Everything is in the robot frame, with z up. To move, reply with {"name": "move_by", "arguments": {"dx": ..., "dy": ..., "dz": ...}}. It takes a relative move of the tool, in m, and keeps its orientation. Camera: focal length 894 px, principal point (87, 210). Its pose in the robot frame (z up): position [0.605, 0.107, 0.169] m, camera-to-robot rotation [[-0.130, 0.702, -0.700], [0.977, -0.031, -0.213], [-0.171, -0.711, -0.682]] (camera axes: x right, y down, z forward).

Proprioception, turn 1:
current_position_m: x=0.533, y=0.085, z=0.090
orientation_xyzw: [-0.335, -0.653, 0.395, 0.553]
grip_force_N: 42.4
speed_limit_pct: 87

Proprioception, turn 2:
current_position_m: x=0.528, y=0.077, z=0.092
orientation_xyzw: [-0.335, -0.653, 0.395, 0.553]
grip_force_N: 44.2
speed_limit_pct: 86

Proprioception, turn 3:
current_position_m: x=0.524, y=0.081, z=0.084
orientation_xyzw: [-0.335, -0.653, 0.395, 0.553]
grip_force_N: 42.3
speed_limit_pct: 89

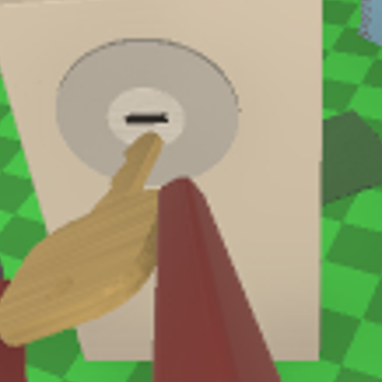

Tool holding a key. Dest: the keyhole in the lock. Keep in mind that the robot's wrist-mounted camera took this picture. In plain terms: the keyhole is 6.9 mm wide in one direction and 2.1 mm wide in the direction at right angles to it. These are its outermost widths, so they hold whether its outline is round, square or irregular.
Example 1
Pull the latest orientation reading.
[-0.335, -0.653, 0.395, 0.553]

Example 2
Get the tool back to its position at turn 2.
{"name": "move_by", "arguments": {"dx": 0.004, "dy": -0.004, "dz": 0.008}}

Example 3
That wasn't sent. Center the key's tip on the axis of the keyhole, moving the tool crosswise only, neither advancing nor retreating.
{"name": "move_by", "arguments": {"dx": 0.000, "dy": -0.001, "dz": 0.000}}
